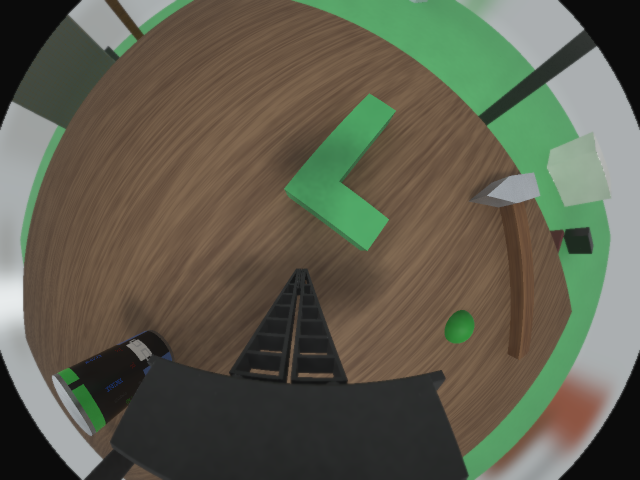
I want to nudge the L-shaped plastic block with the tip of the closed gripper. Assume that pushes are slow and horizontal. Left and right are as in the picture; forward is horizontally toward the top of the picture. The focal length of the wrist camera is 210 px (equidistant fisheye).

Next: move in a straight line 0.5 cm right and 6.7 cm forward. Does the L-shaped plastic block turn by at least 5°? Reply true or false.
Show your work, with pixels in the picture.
The push goes from (301, 272) to (308, 187).
In the picture, it goes mostly up.
The center of mass is at (346, 167).
The push's line passes left of the center of mass.
Pushing up, left of the center of mass, turns it clockwise.
Answer: true
